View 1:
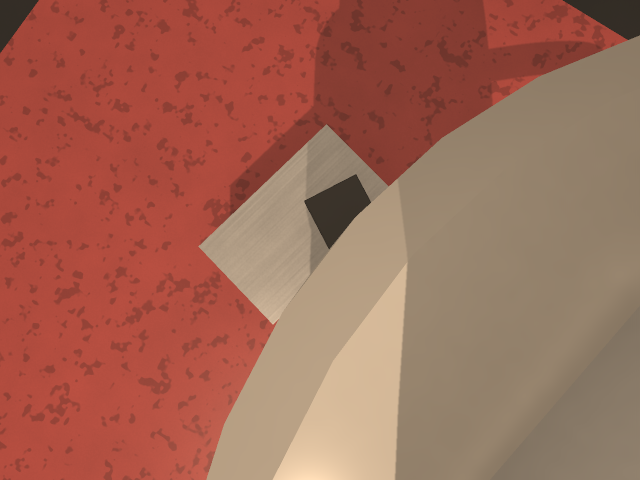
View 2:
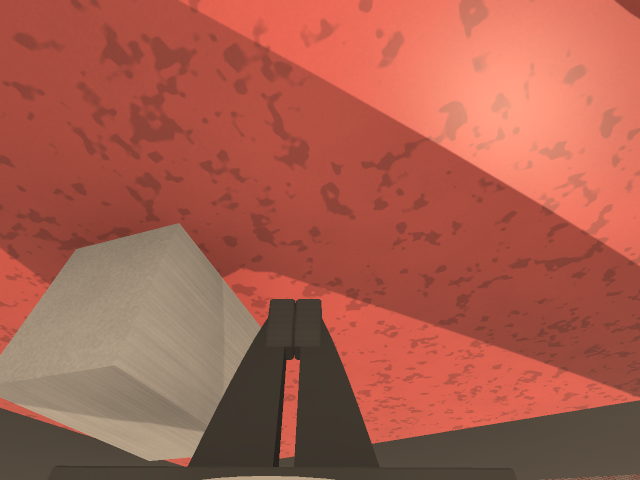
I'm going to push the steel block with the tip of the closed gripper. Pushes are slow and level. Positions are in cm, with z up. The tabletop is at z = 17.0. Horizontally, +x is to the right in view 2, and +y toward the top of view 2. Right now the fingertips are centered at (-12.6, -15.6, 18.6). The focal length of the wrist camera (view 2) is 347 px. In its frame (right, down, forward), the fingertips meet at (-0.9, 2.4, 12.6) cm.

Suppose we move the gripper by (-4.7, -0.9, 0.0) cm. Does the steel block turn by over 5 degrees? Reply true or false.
true

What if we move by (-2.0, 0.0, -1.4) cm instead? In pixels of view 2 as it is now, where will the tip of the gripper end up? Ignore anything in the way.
(248, 276)

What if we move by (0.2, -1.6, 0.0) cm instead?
(303, 330)

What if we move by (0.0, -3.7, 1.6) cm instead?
(298, 392)

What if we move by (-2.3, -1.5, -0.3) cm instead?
(240, 321)
